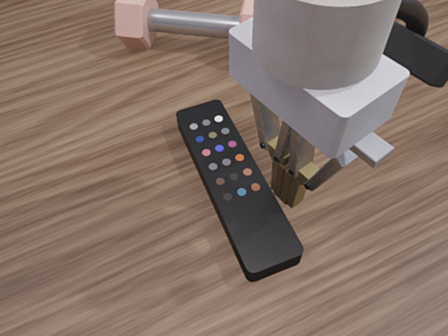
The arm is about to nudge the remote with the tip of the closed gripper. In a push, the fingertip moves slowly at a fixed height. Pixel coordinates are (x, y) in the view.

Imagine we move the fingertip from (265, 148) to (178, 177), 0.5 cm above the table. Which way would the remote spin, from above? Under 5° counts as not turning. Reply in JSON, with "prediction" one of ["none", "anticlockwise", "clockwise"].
{"prediction": "anticlockwise"}

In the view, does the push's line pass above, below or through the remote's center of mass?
Above it

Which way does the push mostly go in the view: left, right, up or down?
left
